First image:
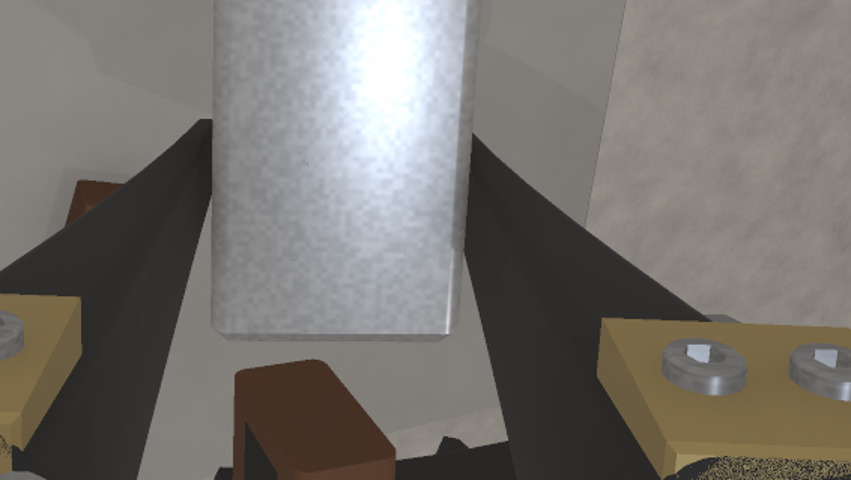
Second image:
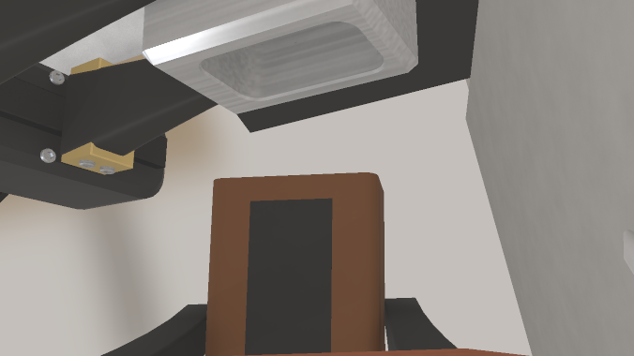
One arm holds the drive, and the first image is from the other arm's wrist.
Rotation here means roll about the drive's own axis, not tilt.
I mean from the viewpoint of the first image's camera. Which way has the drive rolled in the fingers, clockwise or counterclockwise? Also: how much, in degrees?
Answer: Clockwise, 7.7 degrees
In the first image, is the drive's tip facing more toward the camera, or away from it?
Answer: Toward
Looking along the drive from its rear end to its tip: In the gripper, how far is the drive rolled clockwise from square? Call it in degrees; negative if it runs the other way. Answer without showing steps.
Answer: -7.7
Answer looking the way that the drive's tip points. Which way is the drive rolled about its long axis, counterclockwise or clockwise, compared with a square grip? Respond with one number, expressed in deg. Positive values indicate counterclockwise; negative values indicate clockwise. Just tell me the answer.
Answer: 7.7
